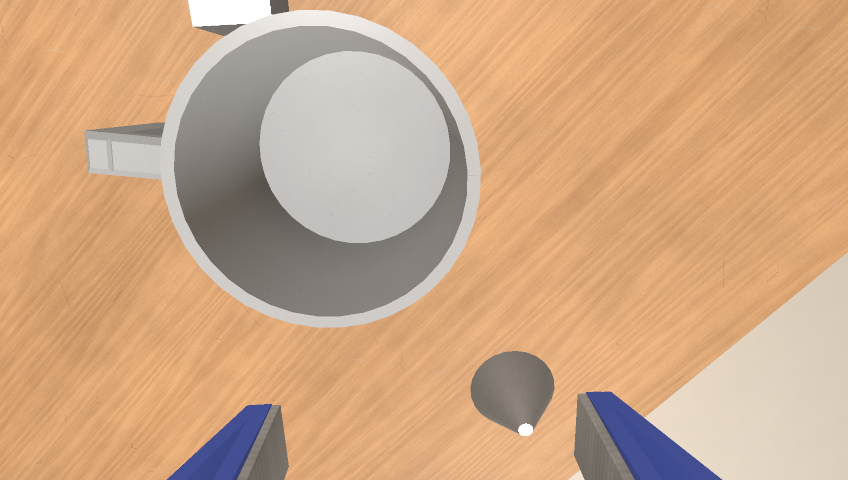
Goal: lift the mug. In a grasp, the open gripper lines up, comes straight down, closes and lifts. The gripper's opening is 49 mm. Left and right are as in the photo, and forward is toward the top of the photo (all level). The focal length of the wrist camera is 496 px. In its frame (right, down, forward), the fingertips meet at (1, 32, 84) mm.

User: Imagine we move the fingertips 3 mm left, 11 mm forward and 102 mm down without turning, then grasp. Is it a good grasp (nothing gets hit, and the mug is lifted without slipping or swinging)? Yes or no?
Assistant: Yes
